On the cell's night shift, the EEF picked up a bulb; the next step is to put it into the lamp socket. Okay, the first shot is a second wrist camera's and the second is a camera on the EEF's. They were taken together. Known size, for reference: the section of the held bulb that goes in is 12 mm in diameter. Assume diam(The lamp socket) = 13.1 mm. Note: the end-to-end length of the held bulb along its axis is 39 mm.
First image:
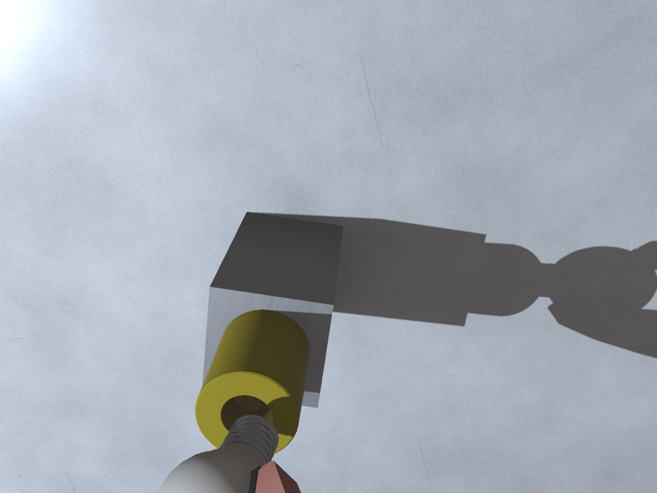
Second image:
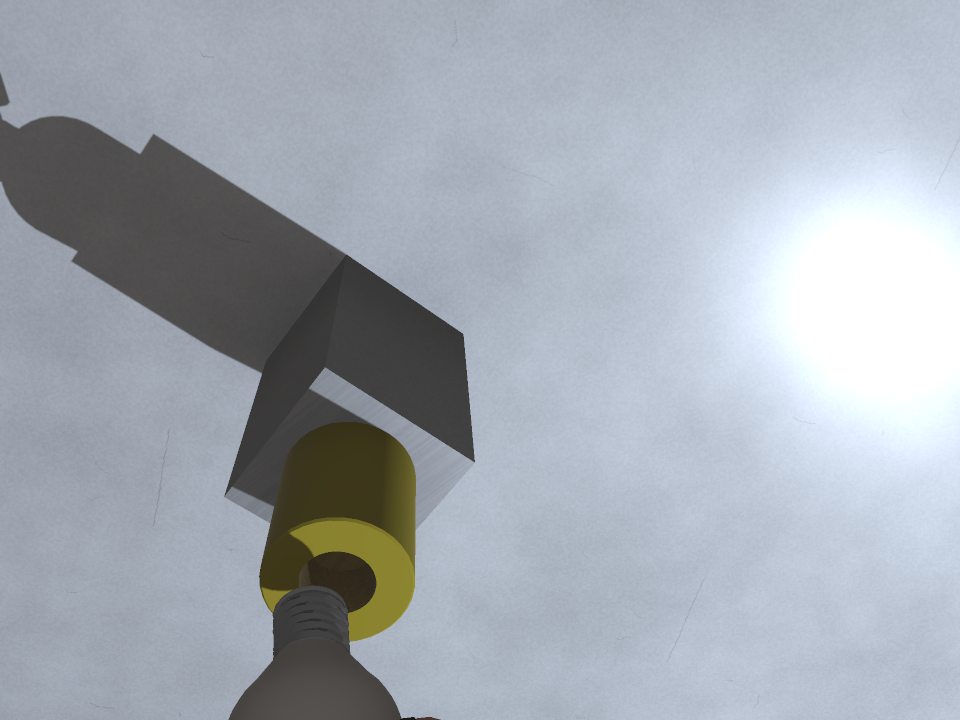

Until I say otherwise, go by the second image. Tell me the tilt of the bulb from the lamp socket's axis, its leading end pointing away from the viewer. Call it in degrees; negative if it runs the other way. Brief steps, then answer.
If it were straight, the bulb would be seen about 40° from end-on
It's seen about 44° from end-on
Its rear end leans 44 - 40 = 4° away from the viewer, so its leading end points toward the viewer
=> -4
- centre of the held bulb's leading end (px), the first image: (255, 434)
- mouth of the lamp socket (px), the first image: (246, 417)
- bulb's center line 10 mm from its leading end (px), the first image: (242, 461)
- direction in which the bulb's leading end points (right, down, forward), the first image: [0.20, -0.36, 0.91]
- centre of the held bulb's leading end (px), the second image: (310, 611)
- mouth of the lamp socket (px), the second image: (337, 583)
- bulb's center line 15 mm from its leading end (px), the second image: (312, 683)
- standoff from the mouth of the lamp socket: 8.0 mm
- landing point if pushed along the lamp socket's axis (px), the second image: (315, 580)
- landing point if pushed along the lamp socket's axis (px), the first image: (260, 414)
